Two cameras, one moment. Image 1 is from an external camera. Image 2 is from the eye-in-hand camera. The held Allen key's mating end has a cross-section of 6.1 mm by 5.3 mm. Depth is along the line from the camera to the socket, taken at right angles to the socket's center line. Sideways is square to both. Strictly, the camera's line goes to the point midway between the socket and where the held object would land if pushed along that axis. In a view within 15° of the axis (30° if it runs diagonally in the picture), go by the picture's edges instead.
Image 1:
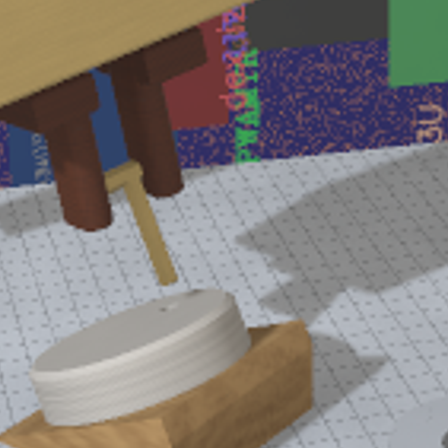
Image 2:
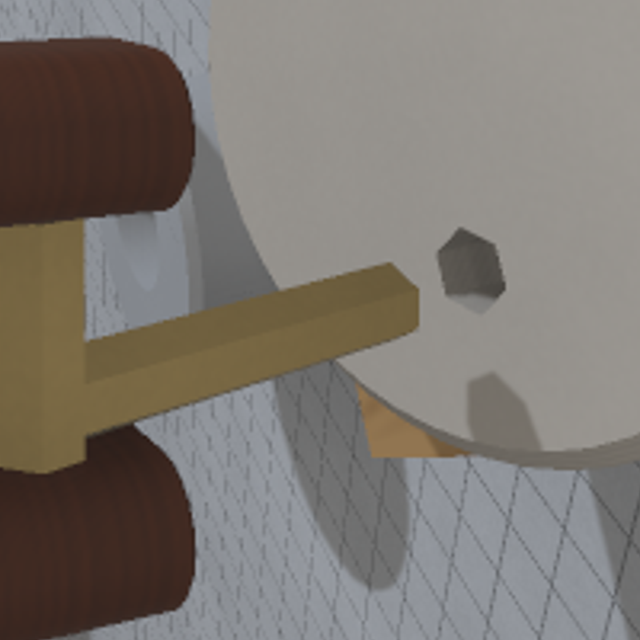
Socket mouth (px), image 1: (170, 307)
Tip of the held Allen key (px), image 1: (169, 283)
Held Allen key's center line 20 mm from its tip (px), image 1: (144, 217)
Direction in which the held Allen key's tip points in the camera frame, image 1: [0.36, 0.93, 0.06]
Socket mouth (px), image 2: (470, 271)
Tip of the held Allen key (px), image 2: (393, 300)
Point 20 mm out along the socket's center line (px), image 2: (290, 322)
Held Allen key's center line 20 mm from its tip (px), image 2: (198, 357)
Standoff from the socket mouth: 6.7 mm
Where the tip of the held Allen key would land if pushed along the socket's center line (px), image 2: (448, 284)
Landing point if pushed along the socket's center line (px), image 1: (178, 304)
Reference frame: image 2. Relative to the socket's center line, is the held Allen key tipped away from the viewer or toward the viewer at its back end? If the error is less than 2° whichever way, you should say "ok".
ok
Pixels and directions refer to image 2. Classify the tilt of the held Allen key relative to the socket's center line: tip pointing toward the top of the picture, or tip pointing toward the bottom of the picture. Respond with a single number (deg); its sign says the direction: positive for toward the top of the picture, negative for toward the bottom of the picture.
0
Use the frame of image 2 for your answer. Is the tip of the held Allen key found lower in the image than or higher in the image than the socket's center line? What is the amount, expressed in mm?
0.5 mm lower
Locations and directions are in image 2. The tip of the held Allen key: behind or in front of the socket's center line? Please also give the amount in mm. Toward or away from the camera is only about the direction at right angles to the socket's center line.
2.5 mm behind
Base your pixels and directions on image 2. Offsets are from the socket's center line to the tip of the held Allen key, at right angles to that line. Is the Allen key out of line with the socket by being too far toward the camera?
No
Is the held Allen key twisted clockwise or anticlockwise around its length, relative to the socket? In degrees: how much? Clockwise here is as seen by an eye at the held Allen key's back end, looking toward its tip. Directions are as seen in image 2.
17° clockwise
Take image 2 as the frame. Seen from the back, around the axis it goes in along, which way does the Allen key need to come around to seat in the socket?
Counterclockwise
